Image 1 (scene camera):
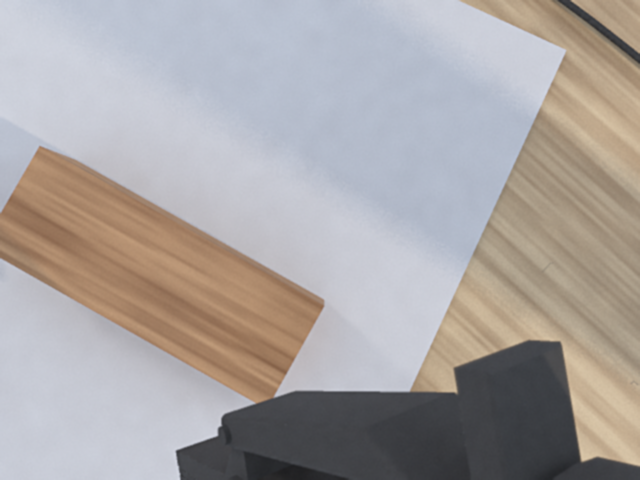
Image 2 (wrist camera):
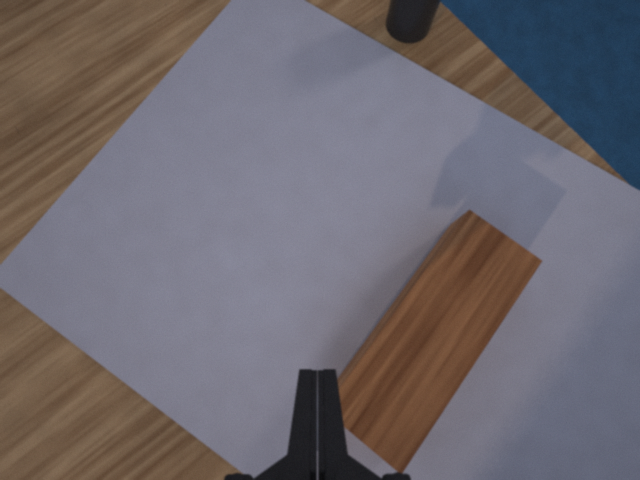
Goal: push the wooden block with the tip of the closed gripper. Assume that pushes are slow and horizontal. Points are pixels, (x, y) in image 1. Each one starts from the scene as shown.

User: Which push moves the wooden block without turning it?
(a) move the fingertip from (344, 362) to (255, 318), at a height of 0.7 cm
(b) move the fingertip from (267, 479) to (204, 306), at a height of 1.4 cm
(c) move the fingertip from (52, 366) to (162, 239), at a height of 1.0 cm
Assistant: (a)
